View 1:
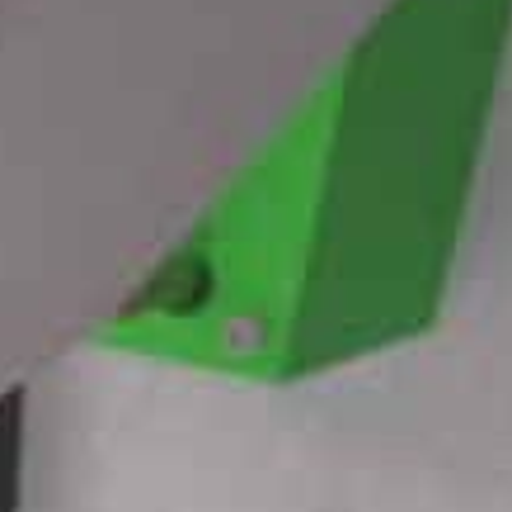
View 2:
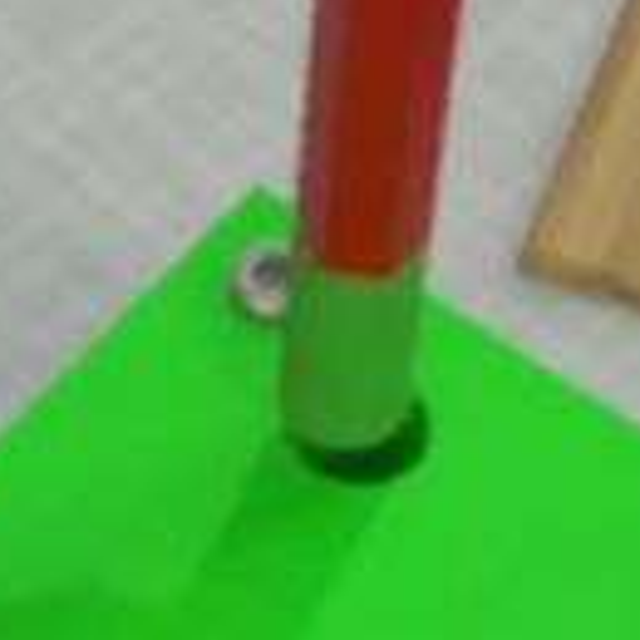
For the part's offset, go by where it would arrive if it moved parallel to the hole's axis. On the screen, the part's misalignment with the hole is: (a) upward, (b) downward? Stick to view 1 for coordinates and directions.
(a) upward
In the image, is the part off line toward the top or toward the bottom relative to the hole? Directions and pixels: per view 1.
Toward the top
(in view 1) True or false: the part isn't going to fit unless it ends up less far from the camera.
False
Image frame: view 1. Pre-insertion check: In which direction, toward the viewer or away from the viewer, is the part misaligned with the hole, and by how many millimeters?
Toward the viewer, 1 mm
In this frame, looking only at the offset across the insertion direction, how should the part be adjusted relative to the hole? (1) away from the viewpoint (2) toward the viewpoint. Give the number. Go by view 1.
1
